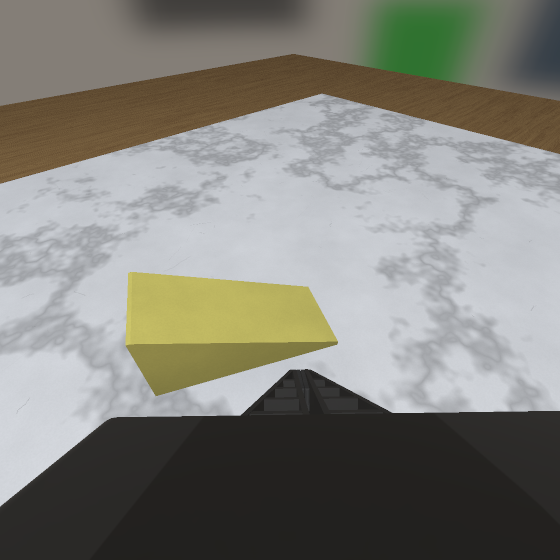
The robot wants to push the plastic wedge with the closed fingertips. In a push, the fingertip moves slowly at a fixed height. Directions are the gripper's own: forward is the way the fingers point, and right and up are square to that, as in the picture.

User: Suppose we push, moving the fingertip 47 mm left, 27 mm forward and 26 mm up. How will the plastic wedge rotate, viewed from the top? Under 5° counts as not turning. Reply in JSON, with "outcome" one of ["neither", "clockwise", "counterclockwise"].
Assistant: {"outcome": "counterclockwise"}

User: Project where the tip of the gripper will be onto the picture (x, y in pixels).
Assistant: (216, 320)

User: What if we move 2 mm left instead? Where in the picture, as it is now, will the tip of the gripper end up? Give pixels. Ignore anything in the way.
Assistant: (295, 378)

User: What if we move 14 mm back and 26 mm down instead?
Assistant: (303, 444)
